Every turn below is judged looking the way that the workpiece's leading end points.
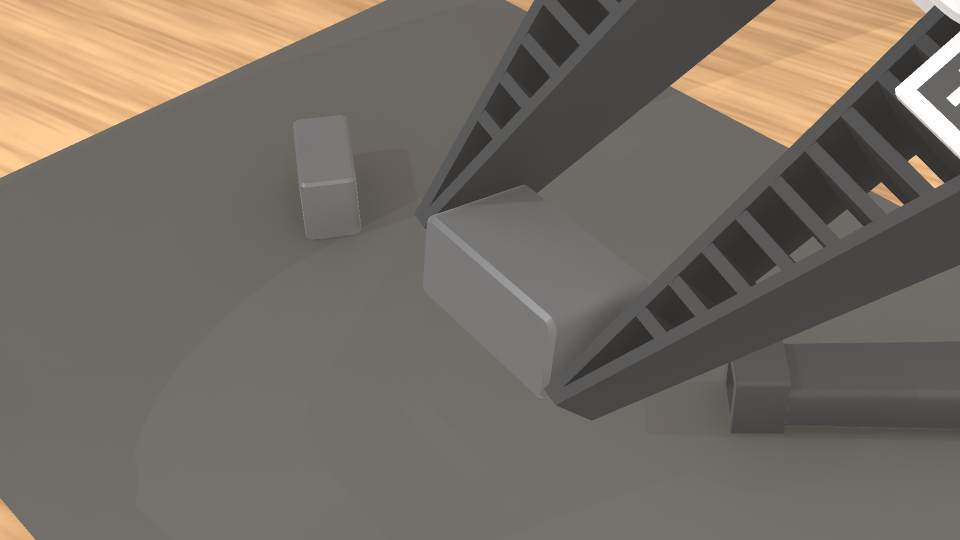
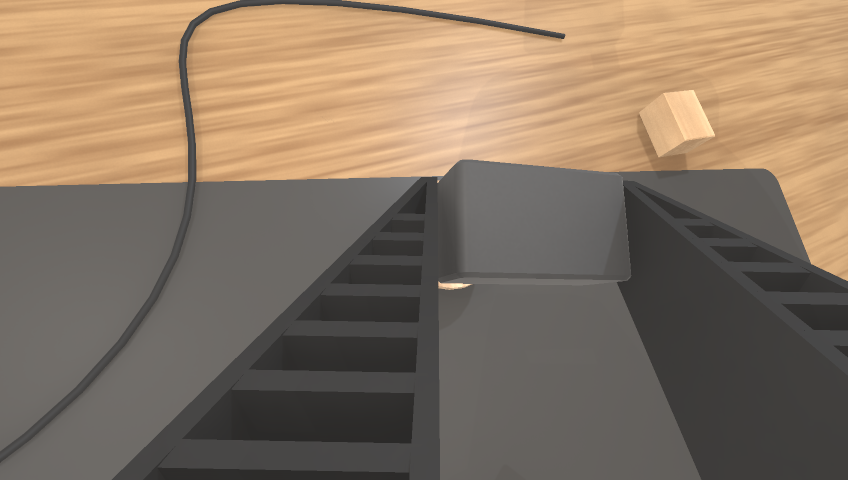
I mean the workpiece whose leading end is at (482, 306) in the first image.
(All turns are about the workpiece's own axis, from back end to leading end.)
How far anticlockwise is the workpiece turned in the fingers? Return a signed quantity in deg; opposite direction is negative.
-15
